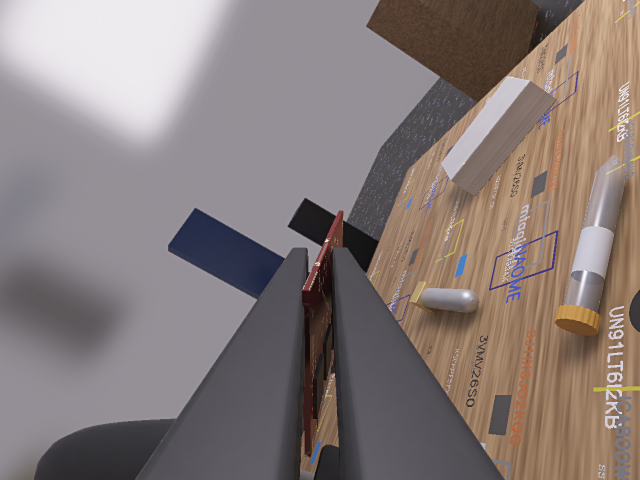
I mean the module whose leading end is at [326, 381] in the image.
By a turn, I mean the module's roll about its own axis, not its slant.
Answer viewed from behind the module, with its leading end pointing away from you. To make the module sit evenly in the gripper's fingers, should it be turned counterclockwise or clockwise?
Counterclockwise
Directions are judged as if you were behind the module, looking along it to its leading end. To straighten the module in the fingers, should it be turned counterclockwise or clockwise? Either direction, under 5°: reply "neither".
Counterclockwise
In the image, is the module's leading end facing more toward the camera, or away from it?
Away
